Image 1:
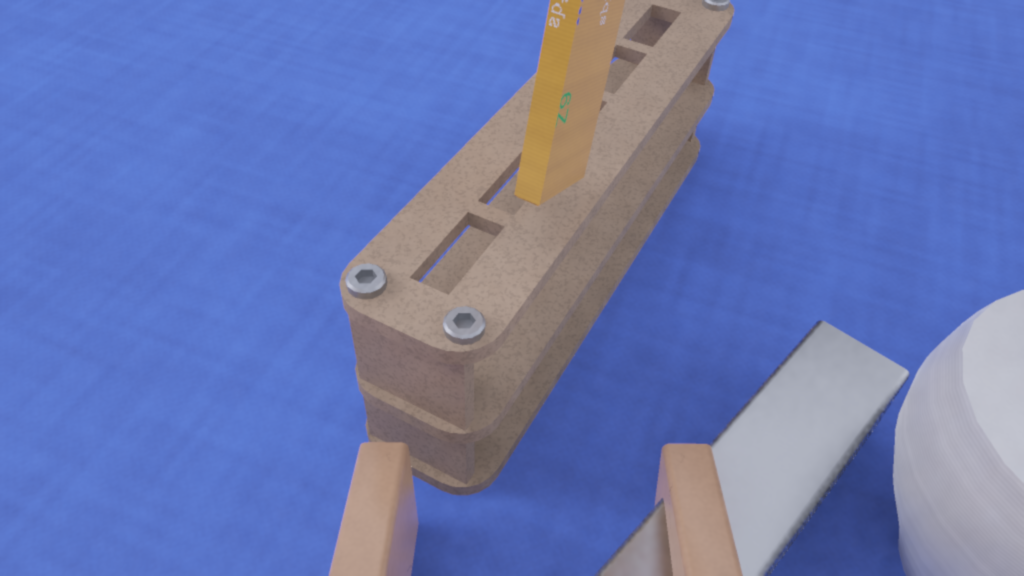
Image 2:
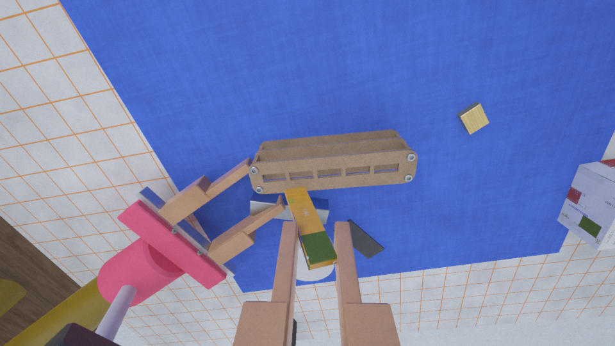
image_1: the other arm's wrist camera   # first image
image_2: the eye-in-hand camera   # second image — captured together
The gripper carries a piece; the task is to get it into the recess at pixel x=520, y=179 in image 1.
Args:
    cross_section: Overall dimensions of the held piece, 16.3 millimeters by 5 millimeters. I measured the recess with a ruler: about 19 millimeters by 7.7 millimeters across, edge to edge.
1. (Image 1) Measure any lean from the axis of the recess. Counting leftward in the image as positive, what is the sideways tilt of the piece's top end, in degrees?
-7°

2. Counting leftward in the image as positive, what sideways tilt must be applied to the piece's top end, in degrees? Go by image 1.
7°

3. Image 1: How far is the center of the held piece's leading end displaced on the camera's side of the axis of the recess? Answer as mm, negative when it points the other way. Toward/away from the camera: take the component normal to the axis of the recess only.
9.6

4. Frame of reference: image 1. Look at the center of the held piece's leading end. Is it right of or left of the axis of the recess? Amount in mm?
5.5 mm right

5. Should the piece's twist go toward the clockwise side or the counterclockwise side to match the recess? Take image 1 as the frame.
counterclockwise

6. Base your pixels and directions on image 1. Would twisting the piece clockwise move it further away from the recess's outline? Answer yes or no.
Yes

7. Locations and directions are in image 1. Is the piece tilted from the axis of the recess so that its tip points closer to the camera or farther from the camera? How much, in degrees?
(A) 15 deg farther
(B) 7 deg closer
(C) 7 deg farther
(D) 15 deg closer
D

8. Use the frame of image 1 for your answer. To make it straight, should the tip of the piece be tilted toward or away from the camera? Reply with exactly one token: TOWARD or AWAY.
AWAY
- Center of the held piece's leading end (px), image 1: (549, 188)
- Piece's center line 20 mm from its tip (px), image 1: (572, 78)
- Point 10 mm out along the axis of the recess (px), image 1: (522, 136)
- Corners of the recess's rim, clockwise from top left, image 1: (526, 146), (560, 158), (514, 215), (477, 200)
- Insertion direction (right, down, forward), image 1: [-0.03, 0.69, 0.73]
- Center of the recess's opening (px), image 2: (301, 175)
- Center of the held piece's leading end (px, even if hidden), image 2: (294, 189)
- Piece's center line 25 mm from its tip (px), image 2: (301, 208)
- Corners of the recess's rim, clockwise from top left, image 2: (289, 172), (312, 170), (313, 178), (290, 180)
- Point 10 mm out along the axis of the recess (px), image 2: (300, 182)
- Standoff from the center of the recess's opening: 6.4 mm
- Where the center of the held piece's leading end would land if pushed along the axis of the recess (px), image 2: (295, 185)
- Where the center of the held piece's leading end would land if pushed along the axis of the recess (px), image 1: (547, 215)

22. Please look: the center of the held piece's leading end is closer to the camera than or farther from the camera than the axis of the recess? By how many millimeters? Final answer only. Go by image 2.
10.2 mm farther

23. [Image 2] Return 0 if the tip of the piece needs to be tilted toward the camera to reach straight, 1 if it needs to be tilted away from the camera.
0

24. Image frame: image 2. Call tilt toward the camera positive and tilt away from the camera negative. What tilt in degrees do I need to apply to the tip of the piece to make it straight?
+4°
